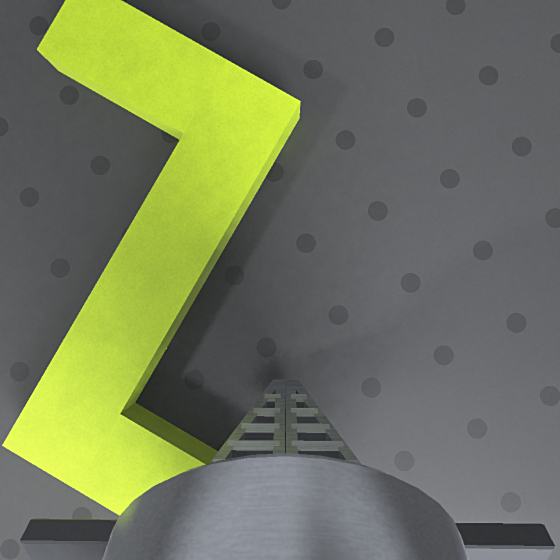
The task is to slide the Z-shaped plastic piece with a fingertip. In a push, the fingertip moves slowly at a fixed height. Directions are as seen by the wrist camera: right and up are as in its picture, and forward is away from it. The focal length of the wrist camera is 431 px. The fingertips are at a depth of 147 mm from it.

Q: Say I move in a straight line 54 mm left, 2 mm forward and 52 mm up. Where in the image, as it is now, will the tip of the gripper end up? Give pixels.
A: (128, 242)

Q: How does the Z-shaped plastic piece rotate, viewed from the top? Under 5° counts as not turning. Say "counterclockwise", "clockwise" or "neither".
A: neither
